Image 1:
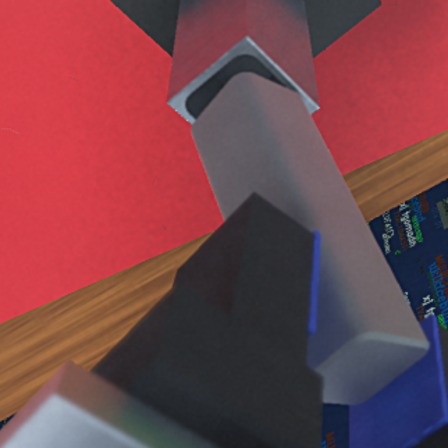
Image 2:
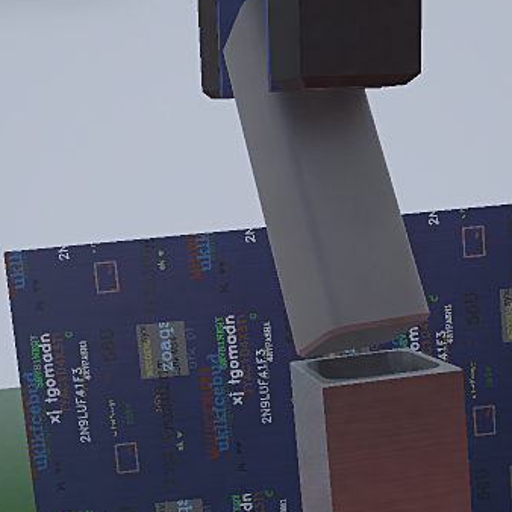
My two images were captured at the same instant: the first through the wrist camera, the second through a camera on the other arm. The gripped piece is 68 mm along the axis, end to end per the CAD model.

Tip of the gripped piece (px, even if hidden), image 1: [245, 113]
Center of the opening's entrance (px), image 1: [243, 106]
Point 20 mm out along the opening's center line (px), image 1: [243, 156]
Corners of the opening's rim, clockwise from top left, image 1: [177, 104], [246, 47], [308, 108], [241, 160]
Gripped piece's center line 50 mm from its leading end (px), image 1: [325, 292]
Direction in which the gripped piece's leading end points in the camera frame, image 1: [-0.32, -0.73, 0.60]
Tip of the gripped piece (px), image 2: [362, 339]
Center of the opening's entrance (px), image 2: [369, 364]
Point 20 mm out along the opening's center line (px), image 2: [361, 257]
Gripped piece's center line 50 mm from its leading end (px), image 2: [298, 99]
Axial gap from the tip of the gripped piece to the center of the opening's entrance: 5.0 mm
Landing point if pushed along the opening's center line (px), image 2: [364, 365]
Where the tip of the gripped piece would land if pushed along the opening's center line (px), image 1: [245, 101]
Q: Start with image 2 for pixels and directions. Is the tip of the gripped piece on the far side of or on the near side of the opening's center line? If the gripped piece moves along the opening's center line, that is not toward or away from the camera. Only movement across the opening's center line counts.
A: Near side
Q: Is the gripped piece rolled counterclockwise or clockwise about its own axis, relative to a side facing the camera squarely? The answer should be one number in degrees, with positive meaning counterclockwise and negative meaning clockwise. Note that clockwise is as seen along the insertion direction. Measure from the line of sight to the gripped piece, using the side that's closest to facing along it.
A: 27
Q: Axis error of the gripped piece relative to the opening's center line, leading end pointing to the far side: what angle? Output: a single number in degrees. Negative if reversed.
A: -19
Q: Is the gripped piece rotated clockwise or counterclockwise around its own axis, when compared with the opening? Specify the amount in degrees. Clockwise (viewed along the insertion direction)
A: Counterclockwise, 10 degrees
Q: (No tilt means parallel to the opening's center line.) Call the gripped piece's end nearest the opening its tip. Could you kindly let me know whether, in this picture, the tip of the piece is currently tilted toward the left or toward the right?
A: The tip is tilted toward the right.
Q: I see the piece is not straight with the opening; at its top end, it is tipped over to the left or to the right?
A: It is tipped to the left.
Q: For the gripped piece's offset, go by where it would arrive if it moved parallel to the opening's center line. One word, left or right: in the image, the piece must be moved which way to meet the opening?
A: right
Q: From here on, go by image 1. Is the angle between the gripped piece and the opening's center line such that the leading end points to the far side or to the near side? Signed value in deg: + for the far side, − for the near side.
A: -13
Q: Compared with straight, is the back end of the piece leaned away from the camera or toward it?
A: Away from the camera
